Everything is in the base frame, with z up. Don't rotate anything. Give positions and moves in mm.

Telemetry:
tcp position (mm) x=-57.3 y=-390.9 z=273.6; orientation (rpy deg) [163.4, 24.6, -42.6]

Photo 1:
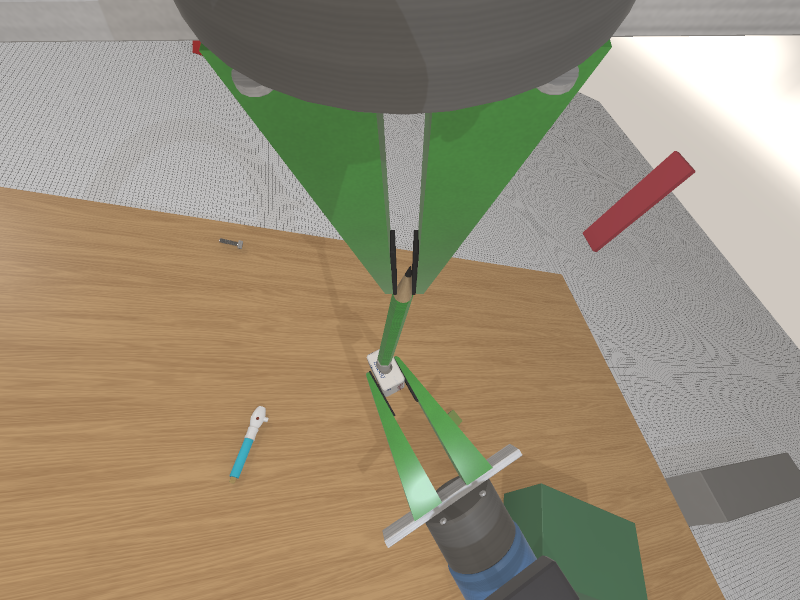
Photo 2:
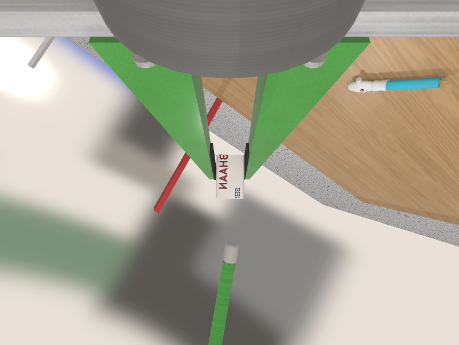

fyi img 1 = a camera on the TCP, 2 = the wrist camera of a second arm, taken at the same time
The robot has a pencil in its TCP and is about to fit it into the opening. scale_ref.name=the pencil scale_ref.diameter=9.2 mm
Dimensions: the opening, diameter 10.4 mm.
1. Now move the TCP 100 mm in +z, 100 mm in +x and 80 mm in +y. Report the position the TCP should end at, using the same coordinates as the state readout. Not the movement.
x=42.7 y=-310.9 z=373.6
